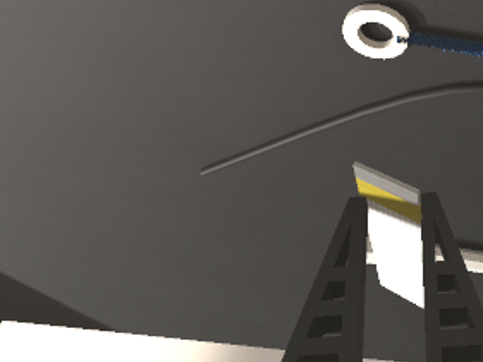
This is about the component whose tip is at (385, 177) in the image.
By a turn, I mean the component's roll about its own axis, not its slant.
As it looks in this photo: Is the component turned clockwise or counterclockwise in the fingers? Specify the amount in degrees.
31 deg clockwise
